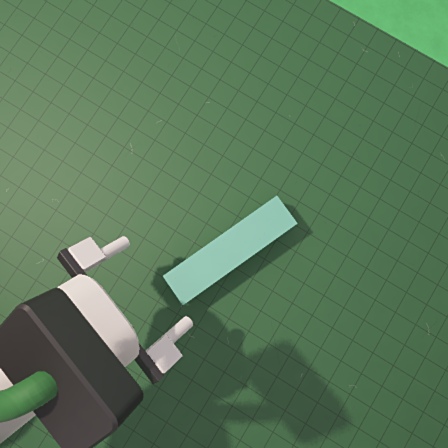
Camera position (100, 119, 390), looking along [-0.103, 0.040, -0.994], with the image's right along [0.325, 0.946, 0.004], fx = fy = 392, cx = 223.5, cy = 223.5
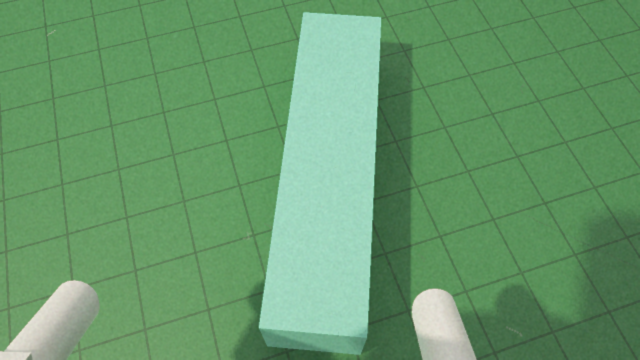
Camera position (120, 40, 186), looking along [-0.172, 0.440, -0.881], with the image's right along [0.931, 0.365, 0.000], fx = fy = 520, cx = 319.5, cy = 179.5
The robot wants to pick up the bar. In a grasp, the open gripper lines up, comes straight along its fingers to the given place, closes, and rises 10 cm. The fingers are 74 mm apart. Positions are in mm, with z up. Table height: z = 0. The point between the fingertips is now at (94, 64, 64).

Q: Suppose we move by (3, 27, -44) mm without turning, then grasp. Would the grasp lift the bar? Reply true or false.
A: true
